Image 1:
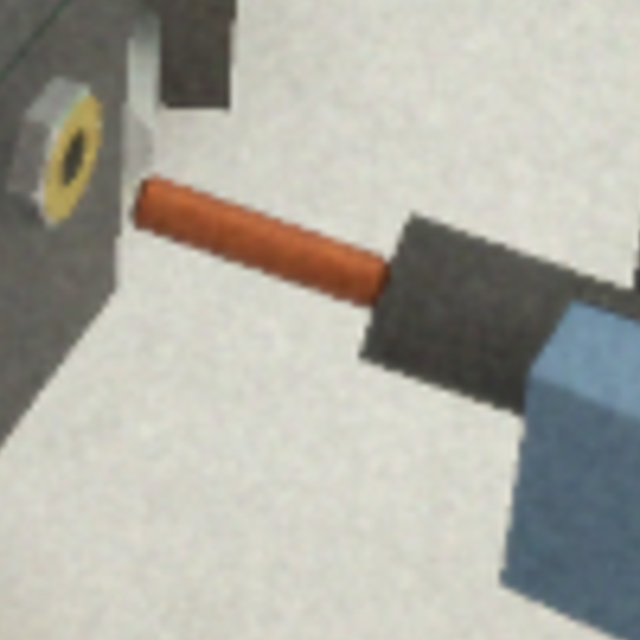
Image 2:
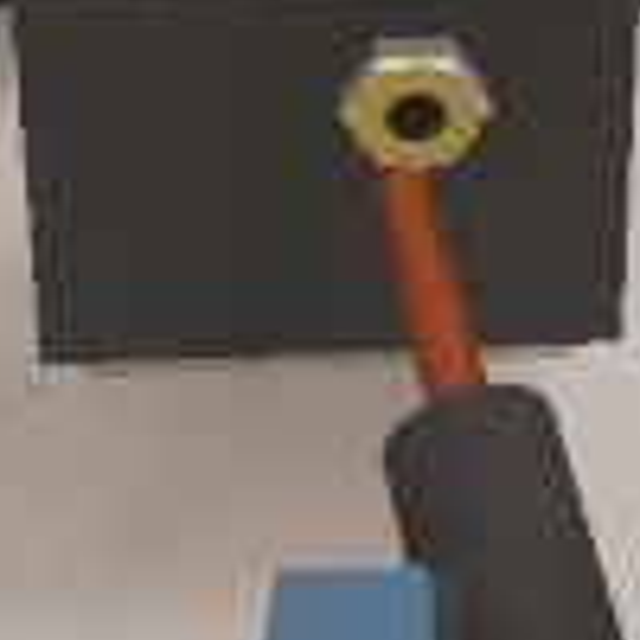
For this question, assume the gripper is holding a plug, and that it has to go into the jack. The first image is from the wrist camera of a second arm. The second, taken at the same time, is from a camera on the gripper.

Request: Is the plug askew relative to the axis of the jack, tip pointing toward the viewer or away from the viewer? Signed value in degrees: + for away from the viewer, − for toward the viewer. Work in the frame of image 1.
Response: -16

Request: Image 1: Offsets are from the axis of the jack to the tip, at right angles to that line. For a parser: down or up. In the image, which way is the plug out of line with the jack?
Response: down

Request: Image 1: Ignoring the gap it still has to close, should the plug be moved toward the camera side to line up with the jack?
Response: No
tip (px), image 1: [135, 198]
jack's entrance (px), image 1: [72, 158]
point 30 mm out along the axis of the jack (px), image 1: [481, 284]
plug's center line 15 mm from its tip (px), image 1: [342, 271]
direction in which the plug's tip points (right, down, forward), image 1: [-0.94, -0.33, 0.08]
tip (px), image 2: [399, 180]
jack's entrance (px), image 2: [416, 116]
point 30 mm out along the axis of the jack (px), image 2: [449, 490]
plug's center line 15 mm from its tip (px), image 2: [455, 390]
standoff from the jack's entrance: 5.5 mm
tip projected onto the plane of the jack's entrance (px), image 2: [394, 122]
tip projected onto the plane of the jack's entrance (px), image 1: [63, 175]

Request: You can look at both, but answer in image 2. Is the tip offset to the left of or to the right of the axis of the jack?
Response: left

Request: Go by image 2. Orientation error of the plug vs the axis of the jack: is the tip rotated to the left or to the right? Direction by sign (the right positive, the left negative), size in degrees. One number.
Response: -10

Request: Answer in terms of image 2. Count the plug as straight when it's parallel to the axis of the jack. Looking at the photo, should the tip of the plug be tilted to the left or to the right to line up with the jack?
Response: To the right.
